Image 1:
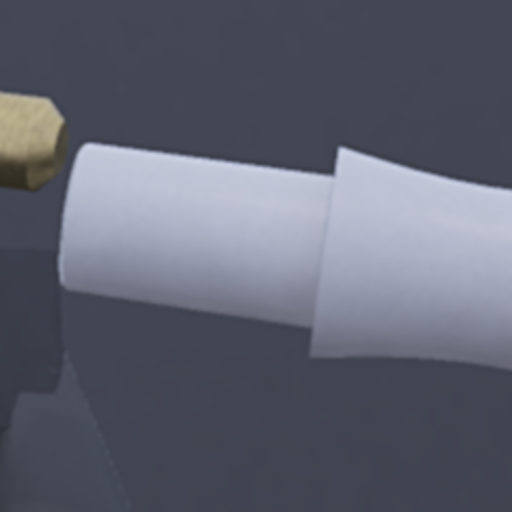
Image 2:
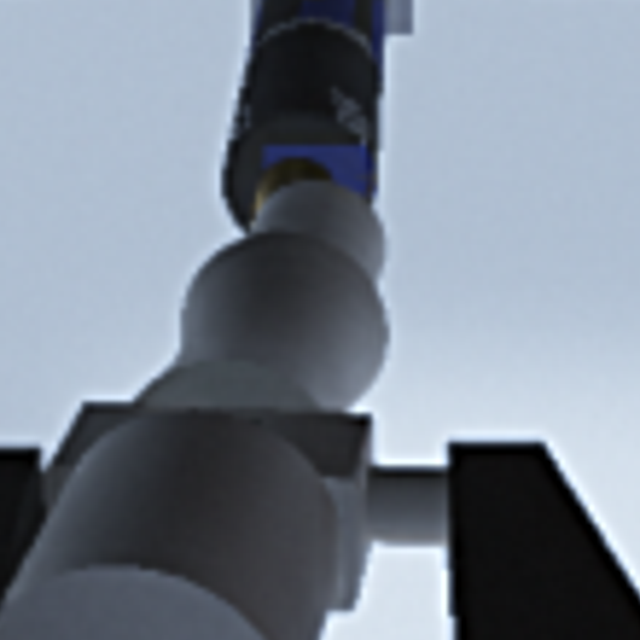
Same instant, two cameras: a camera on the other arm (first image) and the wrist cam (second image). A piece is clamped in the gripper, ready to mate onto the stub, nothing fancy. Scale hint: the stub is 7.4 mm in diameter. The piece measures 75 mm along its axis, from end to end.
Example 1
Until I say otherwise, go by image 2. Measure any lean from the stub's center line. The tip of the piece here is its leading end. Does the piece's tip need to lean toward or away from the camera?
It needs to lean toward the camera.
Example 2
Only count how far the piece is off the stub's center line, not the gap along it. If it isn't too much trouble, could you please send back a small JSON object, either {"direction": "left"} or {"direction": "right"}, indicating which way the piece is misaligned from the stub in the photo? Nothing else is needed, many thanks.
{"direction": "right"}
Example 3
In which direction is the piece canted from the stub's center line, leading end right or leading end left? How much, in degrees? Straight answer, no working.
6° right
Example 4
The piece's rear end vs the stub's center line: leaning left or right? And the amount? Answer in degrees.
6° left
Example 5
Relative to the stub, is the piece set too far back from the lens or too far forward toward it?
Too far forward toward the lens, 4.6 mm.
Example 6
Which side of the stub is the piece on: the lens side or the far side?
the lens side
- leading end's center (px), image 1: (74, 216)
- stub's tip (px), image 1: (61, 148)
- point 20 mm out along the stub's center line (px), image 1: (317, 181)
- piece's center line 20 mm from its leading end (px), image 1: (335, 254)
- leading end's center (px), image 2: (319, 244)
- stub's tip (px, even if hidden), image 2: (285, 280)
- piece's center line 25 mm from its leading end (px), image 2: (272, 359)
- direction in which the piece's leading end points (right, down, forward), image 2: [0.11, -0.41, 0.90]
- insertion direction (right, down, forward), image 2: [0.02, -0.46, 0.89]
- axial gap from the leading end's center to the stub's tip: 2.0 mm
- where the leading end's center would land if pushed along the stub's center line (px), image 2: (320, 234)
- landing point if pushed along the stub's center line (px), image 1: (49, 212)
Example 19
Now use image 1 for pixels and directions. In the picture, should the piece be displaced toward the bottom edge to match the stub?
No
